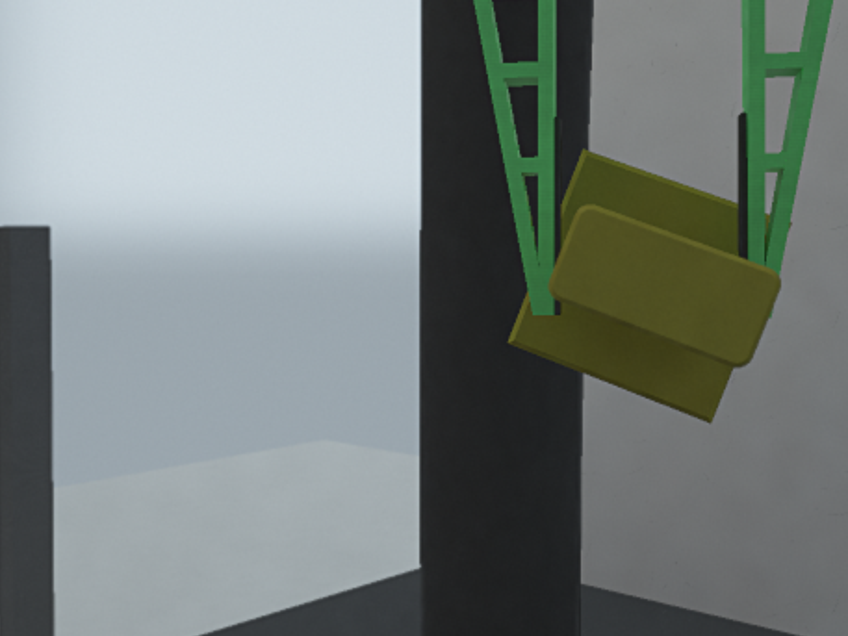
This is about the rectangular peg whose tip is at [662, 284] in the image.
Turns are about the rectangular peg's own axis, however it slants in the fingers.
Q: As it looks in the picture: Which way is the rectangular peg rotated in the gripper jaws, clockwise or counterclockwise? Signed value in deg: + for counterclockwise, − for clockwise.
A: -20.9
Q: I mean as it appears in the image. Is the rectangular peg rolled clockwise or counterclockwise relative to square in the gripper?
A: Clockwise
